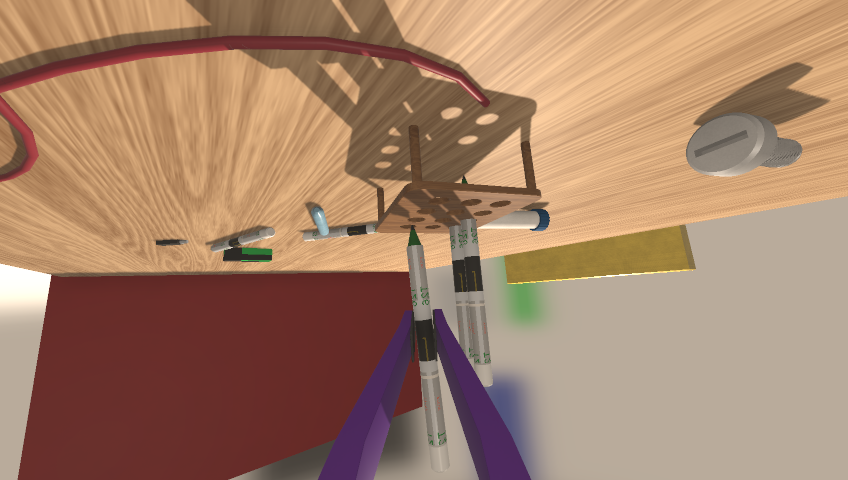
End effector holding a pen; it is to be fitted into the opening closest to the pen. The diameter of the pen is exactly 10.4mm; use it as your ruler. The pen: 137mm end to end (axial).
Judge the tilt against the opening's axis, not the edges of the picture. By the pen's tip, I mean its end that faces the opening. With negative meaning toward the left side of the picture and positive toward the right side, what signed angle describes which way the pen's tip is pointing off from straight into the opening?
-3°
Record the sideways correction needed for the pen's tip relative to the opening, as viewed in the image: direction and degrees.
Right, 3°
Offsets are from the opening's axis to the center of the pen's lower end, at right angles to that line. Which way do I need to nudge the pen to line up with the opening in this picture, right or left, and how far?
Right, 3 mm
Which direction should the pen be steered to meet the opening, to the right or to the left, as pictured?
It should be steered to the right.
